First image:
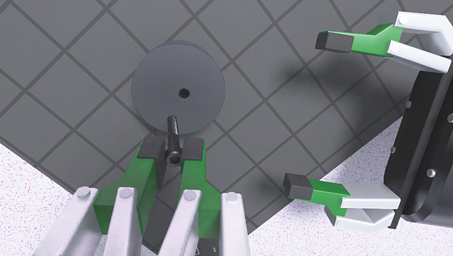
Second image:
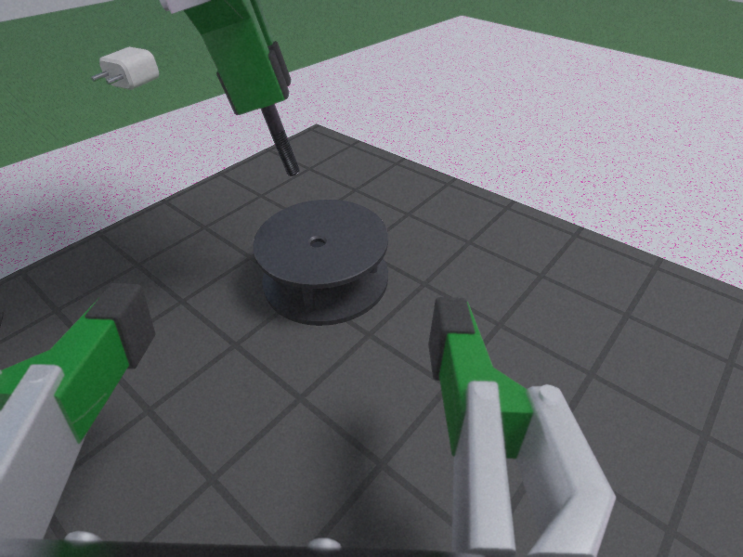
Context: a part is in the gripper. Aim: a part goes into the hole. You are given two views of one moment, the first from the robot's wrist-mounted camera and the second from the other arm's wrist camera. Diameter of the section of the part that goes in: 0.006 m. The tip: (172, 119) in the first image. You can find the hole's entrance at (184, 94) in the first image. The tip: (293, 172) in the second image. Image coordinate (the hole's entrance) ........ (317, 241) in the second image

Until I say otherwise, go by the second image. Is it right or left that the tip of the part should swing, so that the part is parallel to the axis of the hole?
Left
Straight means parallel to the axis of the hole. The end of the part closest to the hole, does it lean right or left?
It leans right.
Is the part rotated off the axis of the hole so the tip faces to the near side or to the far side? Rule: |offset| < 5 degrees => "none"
none
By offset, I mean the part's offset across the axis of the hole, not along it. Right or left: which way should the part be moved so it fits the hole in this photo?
right
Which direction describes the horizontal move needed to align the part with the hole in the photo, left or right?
Right
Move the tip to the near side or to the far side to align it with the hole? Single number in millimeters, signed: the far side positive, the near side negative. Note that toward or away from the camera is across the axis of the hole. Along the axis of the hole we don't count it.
-7.5
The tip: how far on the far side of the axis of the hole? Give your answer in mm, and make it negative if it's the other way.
7.5
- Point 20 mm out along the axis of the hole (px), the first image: (184, 102)
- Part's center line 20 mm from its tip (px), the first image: (173, 137)
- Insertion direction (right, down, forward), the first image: [-0.14, -0.36, 0.92]
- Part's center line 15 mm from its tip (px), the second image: (281, 142)
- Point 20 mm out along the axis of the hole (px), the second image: (312, 205)
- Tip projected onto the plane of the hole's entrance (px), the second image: (303, 233)
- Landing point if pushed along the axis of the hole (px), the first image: (174, 103)
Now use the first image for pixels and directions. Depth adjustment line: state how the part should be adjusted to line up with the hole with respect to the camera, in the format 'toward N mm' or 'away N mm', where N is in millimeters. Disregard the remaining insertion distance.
toward 7.0 mm
